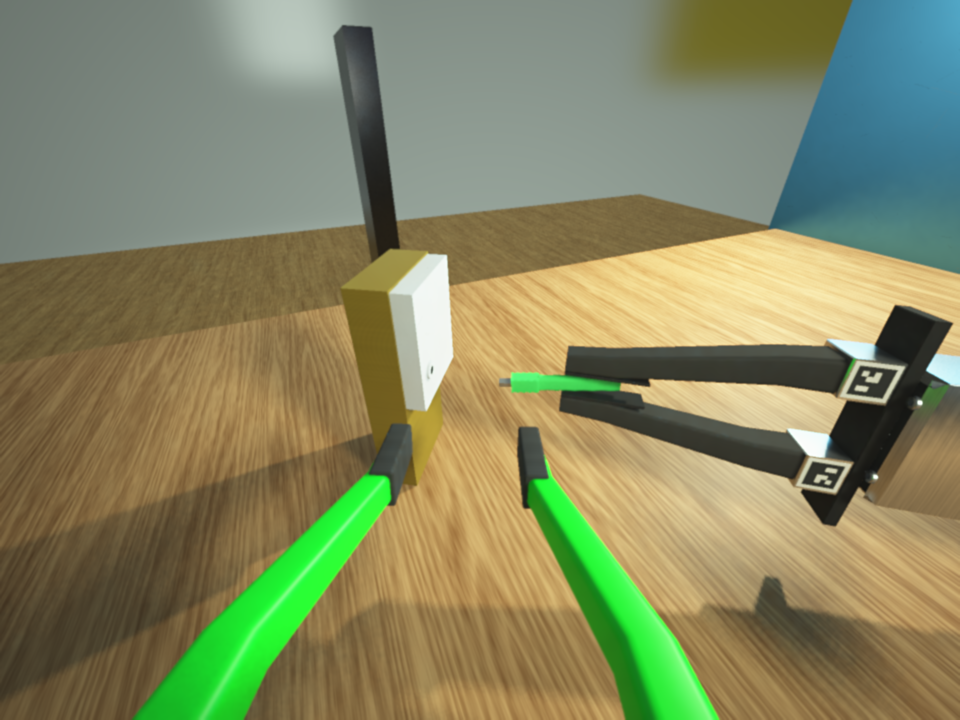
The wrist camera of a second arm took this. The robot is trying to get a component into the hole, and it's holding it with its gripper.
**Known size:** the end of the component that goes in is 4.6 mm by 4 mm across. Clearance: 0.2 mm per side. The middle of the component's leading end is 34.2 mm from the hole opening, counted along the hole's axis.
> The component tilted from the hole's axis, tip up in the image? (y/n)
no
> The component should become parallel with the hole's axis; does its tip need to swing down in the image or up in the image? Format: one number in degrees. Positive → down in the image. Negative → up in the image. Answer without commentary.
-6
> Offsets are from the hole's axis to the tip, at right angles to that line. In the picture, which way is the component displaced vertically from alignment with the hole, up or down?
Down
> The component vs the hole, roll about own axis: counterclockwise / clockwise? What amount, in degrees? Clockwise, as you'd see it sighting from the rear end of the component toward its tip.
Unclear from this view: somewhere between 17 degrees clockwise and 31 degrees counterclockwise. I'd look again from closer, or from another side.
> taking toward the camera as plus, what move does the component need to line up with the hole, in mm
-4 mm
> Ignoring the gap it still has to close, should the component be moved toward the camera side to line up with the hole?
No
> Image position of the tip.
(499, 382)
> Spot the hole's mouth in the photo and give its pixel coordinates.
(432, 370)
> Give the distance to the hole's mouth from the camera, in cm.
19.6 cm
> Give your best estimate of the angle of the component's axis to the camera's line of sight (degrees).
84 degrees
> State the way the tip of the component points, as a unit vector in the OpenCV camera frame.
[-0.99, 0.01, 0.12]
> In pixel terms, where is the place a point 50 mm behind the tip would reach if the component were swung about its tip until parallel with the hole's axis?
(610, 394)
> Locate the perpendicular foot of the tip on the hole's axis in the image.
(501, 377)
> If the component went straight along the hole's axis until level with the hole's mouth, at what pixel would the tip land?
(429, 375)
